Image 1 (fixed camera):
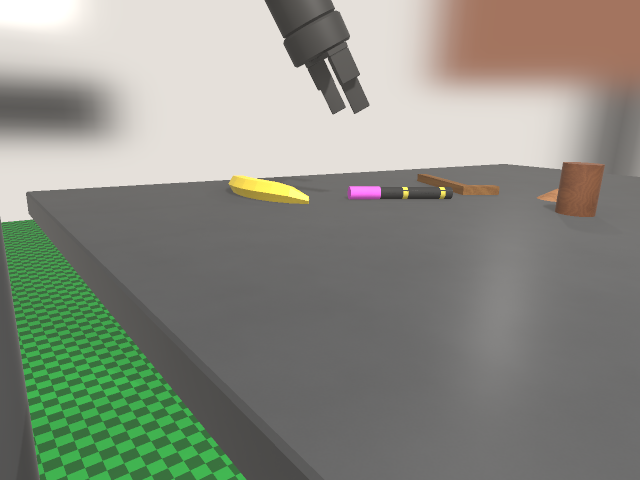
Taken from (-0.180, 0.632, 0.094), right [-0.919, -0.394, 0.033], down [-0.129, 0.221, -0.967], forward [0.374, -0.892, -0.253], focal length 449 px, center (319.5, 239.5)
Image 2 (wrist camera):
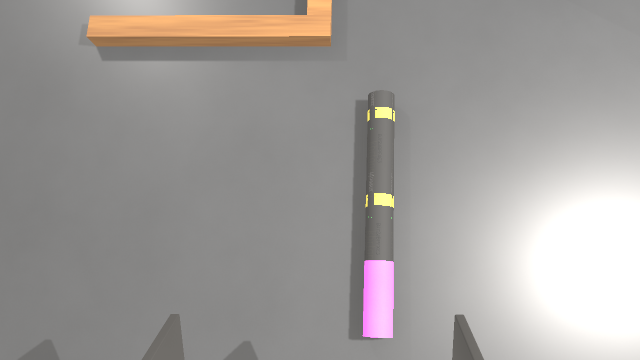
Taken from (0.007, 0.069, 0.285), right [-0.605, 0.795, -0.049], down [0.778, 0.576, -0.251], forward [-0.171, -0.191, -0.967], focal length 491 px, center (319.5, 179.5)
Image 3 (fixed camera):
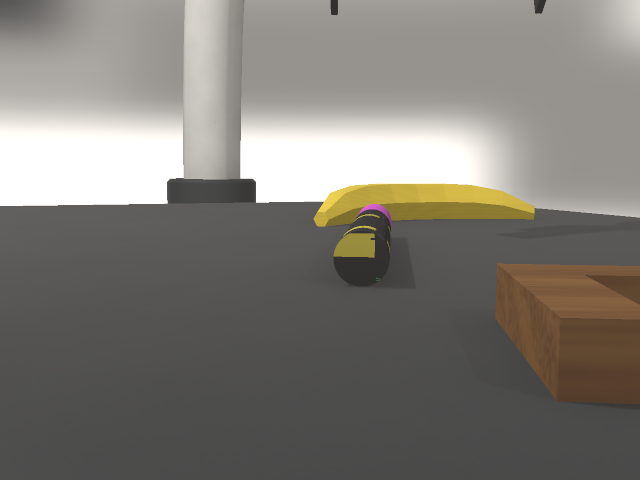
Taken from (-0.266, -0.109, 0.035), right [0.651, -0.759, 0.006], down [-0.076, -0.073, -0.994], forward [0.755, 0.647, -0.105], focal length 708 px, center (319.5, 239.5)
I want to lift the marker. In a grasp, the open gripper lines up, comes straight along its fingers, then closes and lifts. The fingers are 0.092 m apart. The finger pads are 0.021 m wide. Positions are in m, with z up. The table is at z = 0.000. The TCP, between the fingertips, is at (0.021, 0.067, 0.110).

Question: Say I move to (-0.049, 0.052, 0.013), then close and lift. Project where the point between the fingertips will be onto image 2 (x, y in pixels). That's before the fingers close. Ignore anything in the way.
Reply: (380, 207)

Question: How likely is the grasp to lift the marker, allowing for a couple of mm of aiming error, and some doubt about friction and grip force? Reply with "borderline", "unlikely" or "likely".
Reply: borderline
